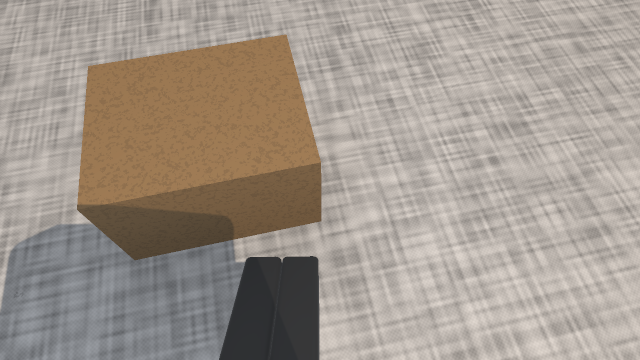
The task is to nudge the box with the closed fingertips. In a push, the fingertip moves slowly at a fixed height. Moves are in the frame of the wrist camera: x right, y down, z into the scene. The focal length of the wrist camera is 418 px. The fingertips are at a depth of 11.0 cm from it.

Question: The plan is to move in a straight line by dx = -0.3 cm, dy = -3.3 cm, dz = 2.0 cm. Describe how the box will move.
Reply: It slides, and turns counterclockwise by about 20° (seen from above).
